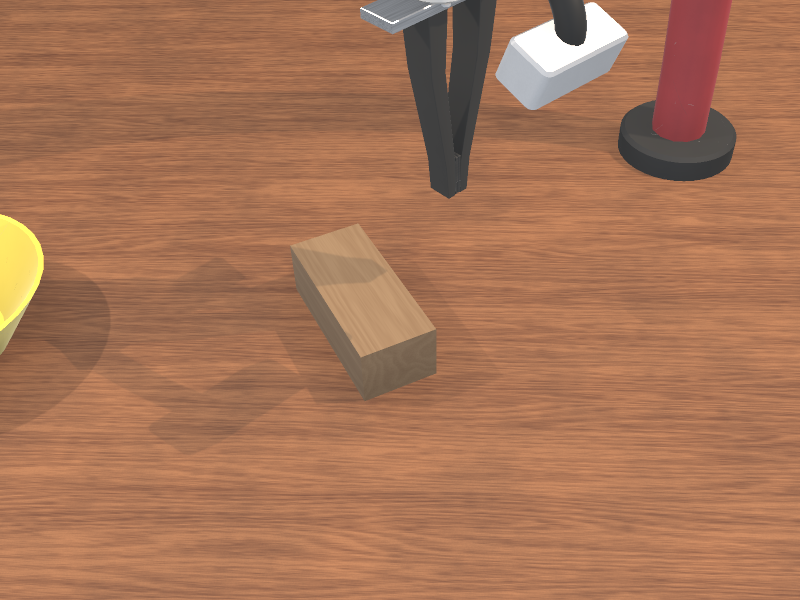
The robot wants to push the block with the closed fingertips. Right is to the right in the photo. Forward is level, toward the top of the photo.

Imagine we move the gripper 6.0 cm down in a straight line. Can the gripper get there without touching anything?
Yes
